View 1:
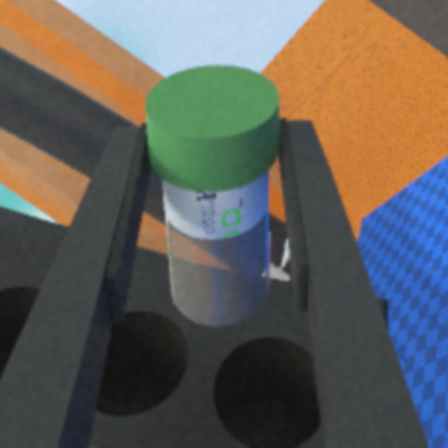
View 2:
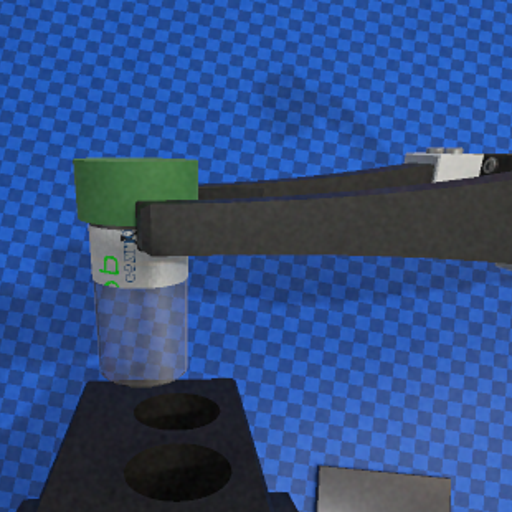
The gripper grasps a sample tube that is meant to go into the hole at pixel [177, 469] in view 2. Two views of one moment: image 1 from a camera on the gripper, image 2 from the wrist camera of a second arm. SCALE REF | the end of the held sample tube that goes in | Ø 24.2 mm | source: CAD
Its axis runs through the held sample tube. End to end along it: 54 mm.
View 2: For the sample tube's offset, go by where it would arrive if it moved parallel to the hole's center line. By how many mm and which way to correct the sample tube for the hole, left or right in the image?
8 mm right
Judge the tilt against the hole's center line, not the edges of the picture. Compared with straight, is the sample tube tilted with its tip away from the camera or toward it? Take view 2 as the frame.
It's tilted with its tip away from the camera.
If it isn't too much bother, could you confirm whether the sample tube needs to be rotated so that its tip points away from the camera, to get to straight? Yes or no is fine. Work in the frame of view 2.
No
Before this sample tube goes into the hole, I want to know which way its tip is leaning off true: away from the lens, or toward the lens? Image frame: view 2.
Away from the lens
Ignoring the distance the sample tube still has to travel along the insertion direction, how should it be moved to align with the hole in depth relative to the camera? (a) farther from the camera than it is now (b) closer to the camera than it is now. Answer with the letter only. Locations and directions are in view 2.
b
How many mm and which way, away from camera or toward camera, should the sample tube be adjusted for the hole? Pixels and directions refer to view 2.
20 mm toward the camera.
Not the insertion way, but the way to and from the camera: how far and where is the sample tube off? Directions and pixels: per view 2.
20 mm too far from the camera
